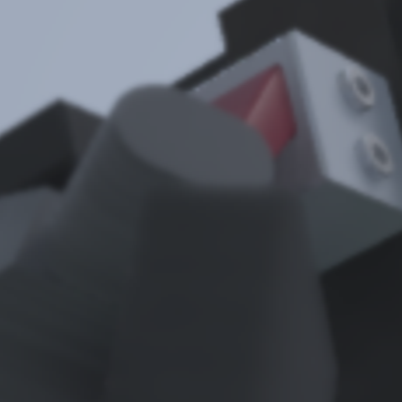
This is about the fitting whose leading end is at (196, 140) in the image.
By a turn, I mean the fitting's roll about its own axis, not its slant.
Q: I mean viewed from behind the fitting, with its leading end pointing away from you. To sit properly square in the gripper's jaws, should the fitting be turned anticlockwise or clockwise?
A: Clockwise
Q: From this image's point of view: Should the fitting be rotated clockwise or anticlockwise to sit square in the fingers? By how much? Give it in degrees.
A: Anticlockwise, 29°
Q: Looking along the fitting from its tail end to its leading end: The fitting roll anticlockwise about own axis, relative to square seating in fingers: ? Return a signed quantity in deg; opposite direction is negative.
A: 29
